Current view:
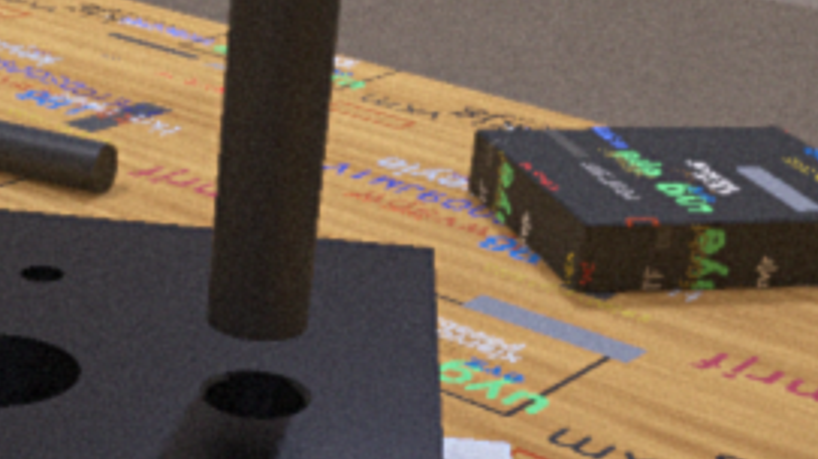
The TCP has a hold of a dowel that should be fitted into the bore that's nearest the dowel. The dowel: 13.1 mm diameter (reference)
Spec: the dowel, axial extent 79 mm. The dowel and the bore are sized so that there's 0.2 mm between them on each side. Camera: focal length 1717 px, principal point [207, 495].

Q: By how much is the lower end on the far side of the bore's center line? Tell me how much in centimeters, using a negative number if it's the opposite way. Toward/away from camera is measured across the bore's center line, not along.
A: 0.21
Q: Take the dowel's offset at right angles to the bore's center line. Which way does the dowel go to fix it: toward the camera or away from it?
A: Toward the camera, 2.1 mm.
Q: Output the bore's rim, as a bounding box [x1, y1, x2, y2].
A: [204, 372, 307, 416]
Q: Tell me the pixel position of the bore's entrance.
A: [255, 394]
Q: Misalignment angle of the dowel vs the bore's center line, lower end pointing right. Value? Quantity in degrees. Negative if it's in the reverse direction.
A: -1
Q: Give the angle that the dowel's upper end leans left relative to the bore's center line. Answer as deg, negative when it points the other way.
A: -1
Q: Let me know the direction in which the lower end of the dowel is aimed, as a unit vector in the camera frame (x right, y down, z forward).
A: [-0.07, 0.88, 0.47]
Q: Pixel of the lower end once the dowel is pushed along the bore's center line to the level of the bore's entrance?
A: [252, 386]
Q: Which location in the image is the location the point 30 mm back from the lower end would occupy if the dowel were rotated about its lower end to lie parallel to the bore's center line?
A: [275, 90]
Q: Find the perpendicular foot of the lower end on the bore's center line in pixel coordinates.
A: [260, 328]
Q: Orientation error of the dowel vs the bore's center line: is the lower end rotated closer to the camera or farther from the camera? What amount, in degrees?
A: Closer, 1°
